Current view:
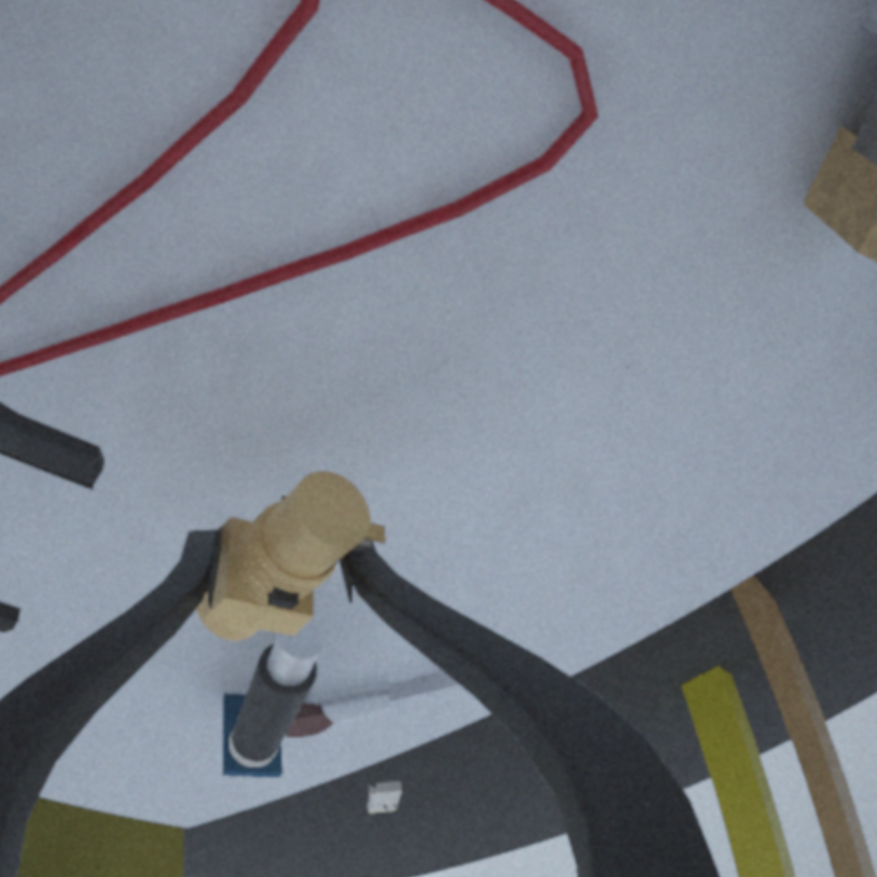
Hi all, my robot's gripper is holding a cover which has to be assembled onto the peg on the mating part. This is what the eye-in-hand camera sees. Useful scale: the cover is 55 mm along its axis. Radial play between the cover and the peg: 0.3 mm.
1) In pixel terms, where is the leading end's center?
(230, 605)

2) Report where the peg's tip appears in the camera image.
(300, 638)

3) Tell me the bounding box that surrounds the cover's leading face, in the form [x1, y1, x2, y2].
[194, 571, 263, 640]

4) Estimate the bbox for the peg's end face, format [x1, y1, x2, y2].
[278, 619, 322, 658]

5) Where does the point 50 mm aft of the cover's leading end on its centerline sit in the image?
(322, 518)

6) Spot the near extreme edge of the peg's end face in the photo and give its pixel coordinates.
(295, 657)

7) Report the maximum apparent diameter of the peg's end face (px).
45 px

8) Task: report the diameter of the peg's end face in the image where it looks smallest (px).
38 px

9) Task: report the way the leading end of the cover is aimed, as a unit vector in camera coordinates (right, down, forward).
[-0.47, 0.50, 0.73]

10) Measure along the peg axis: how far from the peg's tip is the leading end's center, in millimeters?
30.4 mm

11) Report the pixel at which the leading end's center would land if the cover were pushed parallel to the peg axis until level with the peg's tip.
(216, 659)

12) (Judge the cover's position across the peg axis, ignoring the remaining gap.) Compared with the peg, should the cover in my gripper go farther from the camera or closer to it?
It should go farther from the camera.

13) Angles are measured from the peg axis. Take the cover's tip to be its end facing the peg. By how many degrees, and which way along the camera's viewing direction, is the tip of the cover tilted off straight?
5° away from the camera

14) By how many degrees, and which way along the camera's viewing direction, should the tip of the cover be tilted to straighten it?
5° toward the camera

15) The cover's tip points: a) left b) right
a

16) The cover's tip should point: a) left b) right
b

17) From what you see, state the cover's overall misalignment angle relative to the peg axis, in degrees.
17°
